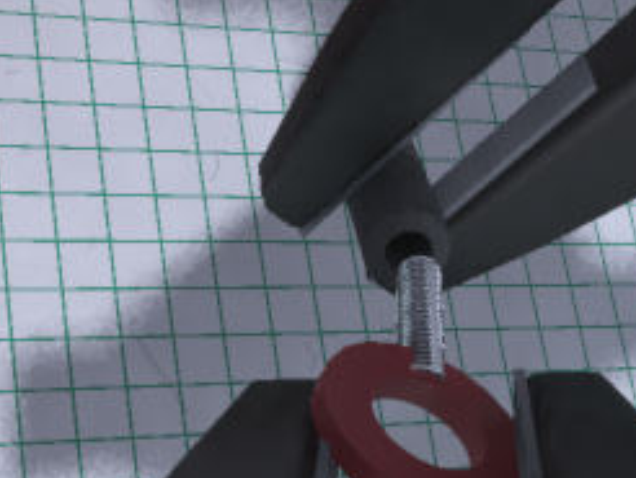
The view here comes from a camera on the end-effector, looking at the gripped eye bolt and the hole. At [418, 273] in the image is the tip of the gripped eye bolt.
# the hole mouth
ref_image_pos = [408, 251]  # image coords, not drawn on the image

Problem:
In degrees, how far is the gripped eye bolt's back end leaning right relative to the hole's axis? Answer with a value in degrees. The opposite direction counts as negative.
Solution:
-10
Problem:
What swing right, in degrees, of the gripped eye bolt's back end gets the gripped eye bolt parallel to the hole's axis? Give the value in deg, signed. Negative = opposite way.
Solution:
10
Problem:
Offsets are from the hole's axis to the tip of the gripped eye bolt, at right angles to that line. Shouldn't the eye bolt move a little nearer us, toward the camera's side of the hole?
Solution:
No
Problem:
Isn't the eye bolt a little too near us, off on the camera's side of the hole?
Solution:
Yes
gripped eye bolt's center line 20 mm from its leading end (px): [420, 384]
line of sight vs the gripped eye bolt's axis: 32°
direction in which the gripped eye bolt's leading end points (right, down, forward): [0.01, -0.62, 0.78]
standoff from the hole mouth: 11.7 mm
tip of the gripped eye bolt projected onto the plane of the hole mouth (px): [400, 220]
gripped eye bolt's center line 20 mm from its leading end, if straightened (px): [456, 382]
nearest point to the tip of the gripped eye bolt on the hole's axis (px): [426, 306]
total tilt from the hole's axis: 10°
